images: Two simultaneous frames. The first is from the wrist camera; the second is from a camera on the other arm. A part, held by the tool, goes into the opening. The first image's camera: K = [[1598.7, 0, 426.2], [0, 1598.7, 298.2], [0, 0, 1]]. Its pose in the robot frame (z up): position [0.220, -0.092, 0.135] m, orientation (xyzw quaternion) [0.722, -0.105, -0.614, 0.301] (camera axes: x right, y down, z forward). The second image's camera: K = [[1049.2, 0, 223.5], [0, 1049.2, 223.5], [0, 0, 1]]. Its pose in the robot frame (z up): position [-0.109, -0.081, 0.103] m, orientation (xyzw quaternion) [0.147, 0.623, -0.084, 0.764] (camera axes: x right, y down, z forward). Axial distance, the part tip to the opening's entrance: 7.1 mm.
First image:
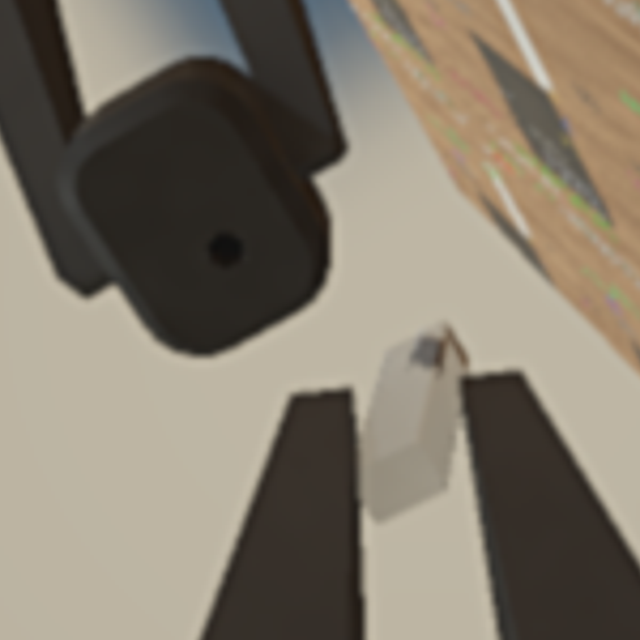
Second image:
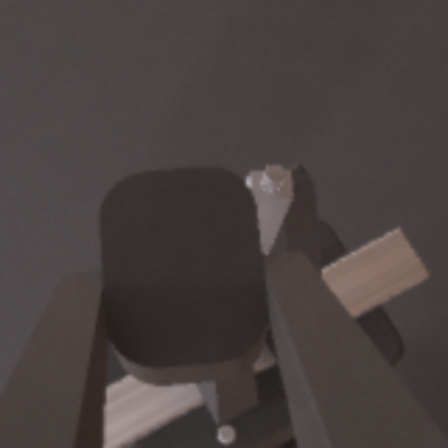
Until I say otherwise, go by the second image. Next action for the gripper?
Tilt the part's back end 7° right and 4° away from the camera, pivoting on its tip. Move the part 13 mm left and 20 mm toward the camera. Then guide it straight in.
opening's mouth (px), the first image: x=226, y=250
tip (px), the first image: x=432, y=340
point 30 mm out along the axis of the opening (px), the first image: x=204, y=349
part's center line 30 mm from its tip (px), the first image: x=401, y=462
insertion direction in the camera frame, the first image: [-0.05, -0.33, 0.94]
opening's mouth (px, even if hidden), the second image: x=194, y=268
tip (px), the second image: x=275, y=173
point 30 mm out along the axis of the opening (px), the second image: x=199, y=315
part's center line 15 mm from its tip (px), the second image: x=262, y=208
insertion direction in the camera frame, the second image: [0.00, -0.33, -0.94]
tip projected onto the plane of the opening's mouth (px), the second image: x=277, y=157
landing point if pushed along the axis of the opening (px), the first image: x=428, y=318
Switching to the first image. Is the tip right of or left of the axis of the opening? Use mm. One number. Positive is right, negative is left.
23
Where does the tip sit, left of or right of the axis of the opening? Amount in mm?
right, 23 mm
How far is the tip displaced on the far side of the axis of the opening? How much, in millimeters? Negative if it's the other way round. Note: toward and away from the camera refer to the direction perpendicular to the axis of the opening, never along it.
7
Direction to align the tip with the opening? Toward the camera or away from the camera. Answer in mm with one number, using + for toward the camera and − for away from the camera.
7
